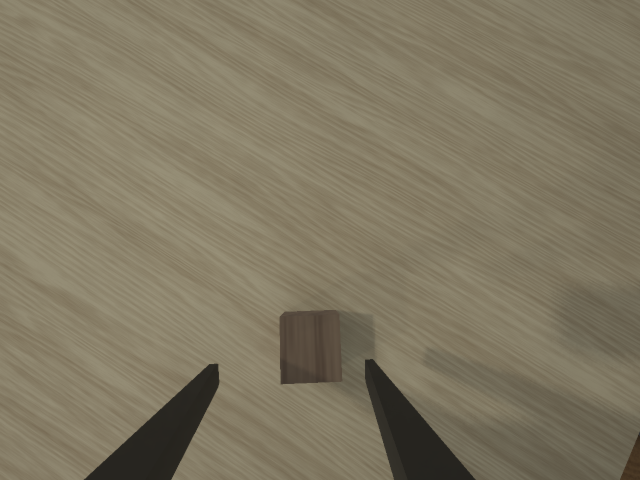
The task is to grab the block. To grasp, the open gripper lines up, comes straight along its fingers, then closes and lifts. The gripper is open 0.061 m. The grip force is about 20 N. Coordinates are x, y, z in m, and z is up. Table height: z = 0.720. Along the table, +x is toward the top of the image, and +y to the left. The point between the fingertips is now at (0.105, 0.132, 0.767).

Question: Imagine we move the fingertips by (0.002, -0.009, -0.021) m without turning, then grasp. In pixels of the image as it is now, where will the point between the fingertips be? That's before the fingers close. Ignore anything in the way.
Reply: (314, 353)

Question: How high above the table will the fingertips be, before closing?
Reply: 0.026 m

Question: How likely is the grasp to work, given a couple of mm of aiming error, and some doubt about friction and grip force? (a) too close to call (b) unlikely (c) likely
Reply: a

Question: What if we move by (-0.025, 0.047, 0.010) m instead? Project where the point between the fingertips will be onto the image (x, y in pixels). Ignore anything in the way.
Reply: (160, 451)

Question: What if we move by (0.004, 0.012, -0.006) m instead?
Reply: (266, 358)

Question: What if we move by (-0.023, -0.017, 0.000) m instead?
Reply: (334, 429)

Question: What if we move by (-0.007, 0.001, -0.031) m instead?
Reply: (295, 366)

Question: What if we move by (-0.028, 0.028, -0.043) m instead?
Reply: (246, 400)

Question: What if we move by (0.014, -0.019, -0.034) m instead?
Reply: (332, 325)
